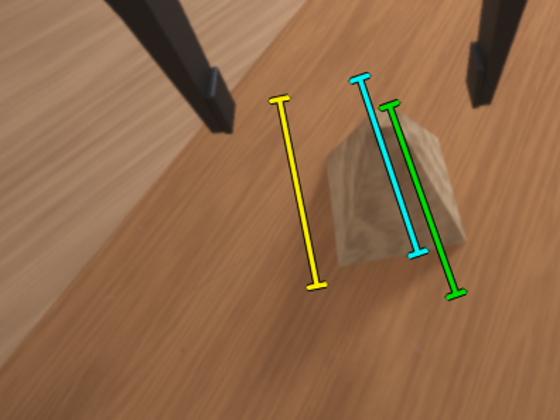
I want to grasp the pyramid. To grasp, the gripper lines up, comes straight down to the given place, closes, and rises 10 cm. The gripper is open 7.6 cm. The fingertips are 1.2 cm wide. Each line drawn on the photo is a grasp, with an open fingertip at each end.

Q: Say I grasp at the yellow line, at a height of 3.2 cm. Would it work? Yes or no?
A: No
